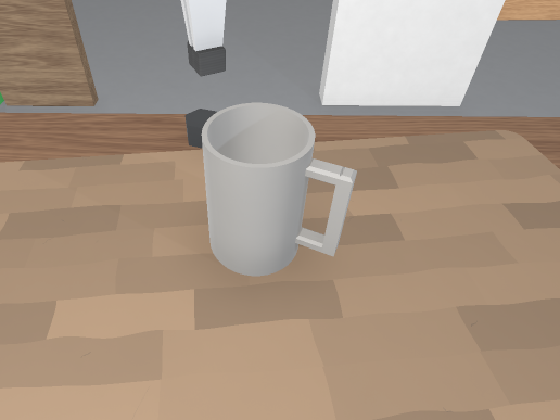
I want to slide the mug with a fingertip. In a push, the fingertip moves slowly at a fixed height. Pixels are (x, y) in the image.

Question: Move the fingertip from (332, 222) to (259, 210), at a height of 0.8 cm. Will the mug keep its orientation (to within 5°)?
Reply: No
